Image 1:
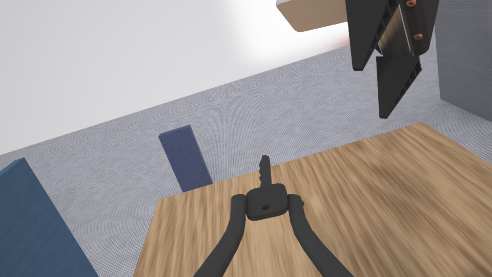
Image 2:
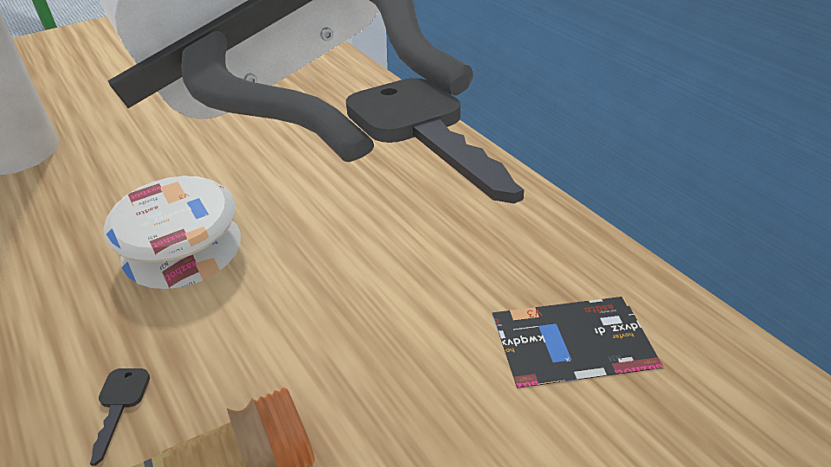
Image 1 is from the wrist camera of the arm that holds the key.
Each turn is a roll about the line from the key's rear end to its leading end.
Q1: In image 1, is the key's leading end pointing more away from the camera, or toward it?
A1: away

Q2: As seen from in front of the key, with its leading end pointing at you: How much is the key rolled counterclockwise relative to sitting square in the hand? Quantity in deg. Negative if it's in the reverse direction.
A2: -17

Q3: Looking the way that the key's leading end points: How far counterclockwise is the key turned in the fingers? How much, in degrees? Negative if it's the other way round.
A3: 17
